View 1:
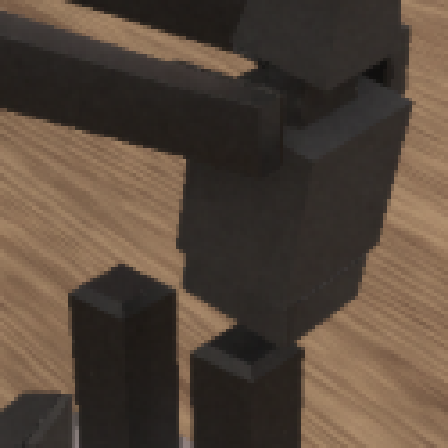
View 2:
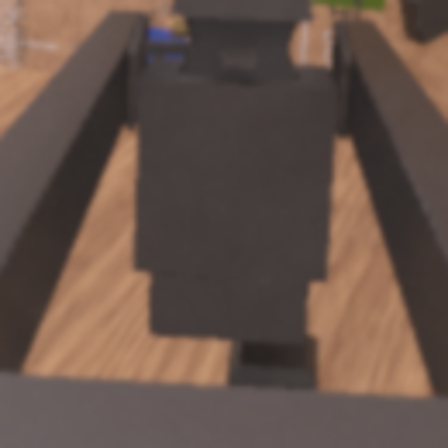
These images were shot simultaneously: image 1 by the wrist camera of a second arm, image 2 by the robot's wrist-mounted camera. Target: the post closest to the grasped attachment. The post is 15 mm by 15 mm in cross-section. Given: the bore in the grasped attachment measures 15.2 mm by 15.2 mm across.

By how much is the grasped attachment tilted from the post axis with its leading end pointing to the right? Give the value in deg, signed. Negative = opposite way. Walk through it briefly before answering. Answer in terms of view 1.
Leading end at (270, 290)
50 mm back along its center line: (317, 44)
If it were straight, that would be at (275, 27)
The difference has a component of 41.6 px to the right
At about 6.09 px/mm, that's 41.6 / 6.09 = 6.8 mm
Its back end leans asin(6.8 / 50) = 8° that way, so its leading end points to the left
Answer: -8
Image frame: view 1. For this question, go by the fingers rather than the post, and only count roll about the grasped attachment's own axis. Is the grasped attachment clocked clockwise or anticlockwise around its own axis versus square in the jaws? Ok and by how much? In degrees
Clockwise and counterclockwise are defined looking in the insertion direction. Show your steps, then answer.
Across its leading end, its midline runs from (218, 260) to (324, 322)
Square in the fingers, that would run from (218, 260) to (324, 322)
So it's rolled about 0°
Answer: 0 degrees
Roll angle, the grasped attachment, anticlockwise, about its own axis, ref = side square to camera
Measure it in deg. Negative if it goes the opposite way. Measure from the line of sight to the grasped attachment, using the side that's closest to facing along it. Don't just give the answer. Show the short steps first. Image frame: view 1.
Across its leading end, its midline runs from (218, 260) to (324, 322)
Square to the camera, that would run from (204, 278) to (336, 303)
So it's rolled about 30° clockwise
Answer: -30
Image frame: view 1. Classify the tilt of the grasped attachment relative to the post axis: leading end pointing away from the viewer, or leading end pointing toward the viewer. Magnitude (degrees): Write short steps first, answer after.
If it were straight, the grasped attachment would be seen about 59° from end-on
It's seen about 54° from end-on
Its back end leans 59 - 54 = 5° toward the viewer, so its leading end points away from the viewer
Answer: Away, 5 degrees
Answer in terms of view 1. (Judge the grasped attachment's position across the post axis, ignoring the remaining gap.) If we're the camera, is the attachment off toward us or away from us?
away from us
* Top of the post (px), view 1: (247, 341)
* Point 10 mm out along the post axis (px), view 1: (247, 294)
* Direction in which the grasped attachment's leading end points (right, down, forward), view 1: [-0.16, 0.73, 0.66]
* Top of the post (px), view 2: (274, 348)
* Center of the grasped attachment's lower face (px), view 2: (227, 311)
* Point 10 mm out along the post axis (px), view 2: (277, 295)
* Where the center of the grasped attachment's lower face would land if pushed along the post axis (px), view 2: (226, 347)
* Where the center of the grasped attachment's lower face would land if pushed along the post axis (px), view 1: (269, 322)
